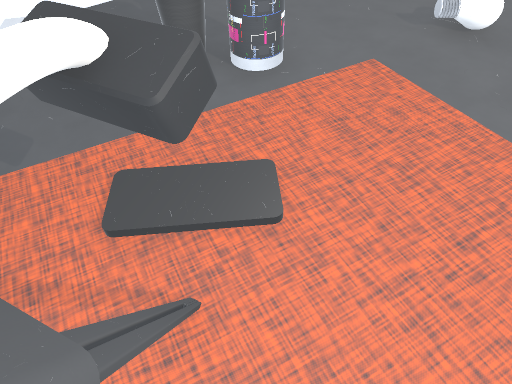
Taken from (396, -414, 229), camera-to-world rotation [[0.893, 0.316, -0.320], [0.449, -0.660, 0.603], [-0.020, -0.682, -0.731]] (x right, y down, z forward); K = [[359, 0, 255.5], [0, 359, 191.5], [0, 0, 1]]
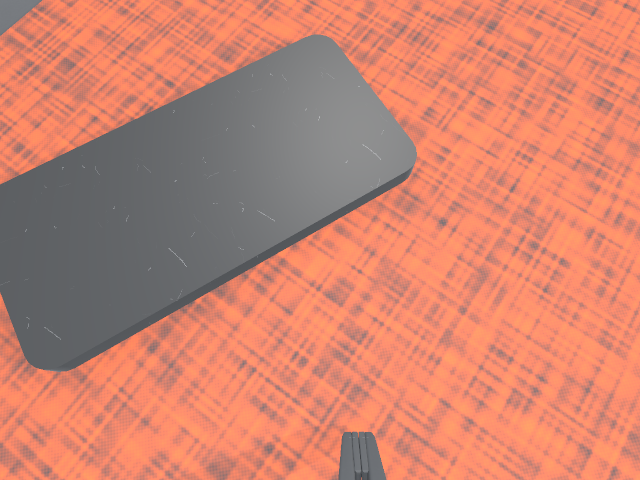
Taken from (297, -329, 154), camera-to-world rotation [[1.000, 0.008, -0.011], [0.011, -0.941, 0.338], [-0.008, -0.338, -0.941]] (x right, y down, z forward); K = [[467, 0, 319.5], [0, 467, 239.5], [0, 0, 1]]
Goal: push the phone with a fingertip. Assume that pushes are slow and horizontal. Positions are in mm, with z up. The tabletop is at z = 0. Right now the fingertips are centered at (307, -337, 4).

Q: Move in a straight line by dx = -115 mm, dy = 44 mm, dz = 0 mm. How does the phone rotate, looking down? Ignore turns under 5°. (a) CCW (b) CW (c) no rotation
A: b
